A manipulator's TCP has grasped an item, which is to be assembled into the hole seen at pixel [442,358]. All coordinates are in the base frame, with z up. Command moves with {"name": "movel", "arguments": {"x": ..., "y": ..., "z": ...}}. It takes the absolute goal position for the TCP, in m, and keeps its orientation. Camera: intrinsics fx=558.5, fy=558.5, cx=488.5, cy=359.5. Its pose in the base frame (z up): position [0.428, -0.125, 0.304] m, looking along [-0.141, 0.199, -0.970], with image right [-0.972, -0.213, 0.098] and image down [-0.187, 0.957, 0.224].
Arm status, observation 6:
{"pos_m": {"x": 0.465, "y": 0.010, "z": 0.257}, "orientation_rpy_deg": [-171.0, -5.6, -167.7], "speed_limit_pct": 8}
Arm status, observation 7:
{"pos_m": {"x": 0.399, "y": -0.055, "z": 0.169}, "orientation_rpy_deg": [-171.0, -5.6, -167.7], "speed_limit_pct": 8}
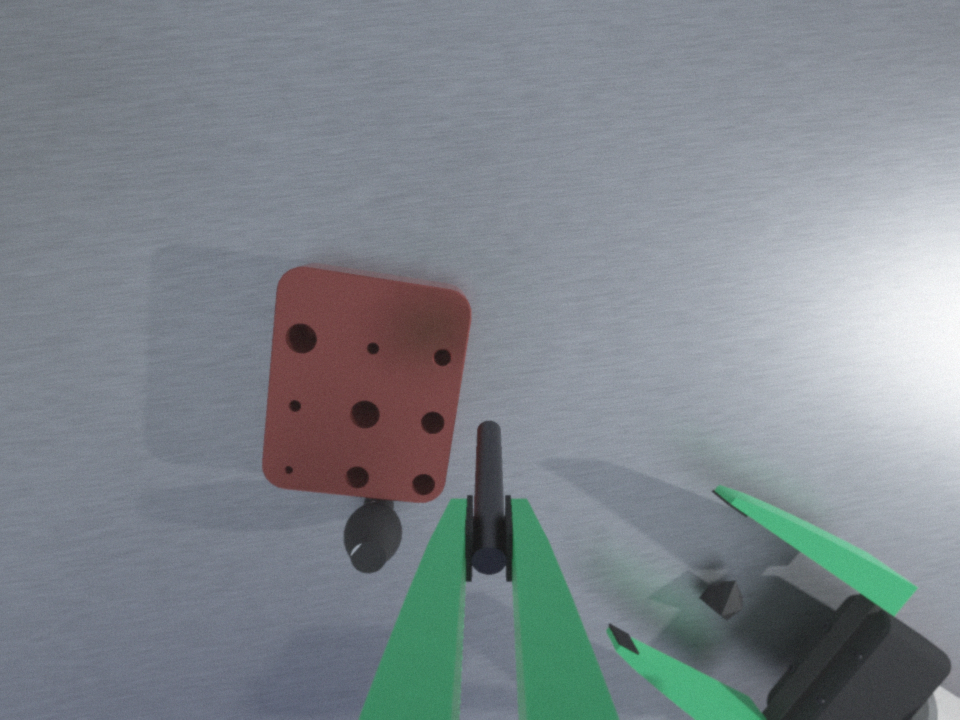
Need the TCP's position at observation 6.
{"x": 0.465, "y": 0.010, "z": 0.257}
